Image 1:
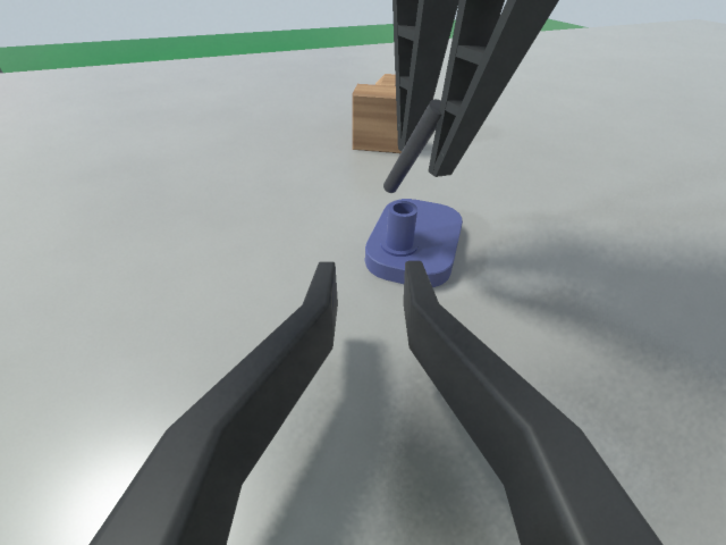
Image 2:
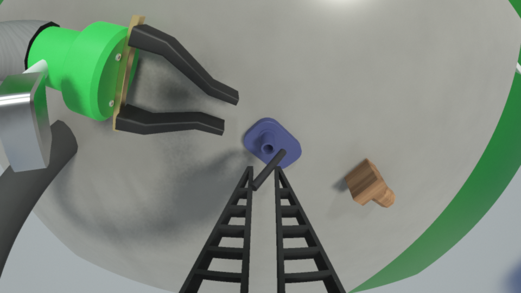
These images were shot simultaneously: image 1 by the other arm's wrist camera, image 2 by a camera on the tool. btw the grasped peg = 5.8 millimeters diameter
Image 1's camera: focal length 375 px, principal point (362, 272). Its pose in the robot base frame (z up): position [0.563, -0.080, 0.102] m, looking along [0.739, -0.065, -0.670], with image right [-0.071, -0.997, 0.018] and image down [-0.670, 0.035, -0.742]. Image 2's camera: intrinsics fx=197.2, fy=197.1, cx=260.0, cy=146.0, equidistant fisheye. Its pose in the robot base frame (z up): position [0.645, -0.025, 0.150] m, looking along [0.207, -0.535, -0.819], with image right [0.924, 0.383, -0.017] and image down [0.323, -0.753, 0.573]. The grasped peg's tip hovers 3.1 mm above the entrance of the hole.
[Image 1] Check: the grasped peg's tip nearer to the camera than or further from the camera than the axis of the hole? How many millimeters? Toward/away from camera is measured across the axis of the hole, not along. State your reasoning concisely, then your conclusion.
Image 1: tip at (390, 186), hole at (403, 208)
Image 2: tip at (283, 151), hole at (268, 148)
Let g be the gap along the axis, d the offset away from image 1's camera, and s the offset to the right in image 1
s ≈ -5.7 mm
In image 1 it looks 7.8 mm out along the axis: 0.85 g + 0.53 d + 0.01 s = 7.8
In image 2 it looks 11.4 mm across the axis (right is positive): 0.81 d - 0.58 s = 11.4
Solving: g = 3.0 mm, d = 10.0 mm
=> 10.0 mm further

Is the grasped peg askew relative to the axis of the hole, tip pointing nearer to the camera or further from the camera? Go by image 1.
Further
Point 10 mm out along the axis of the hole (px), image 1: (405, 184)
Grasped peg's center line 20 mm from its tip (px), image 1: (409, 155)
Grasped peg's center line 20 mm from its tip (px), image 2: (270, 167)
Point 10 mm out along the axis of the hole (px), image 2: (268, 156)
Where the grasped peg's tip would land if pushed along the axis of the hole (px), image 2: (282, 149)
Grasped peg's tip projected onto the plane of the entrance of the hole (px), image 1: (389, 193)
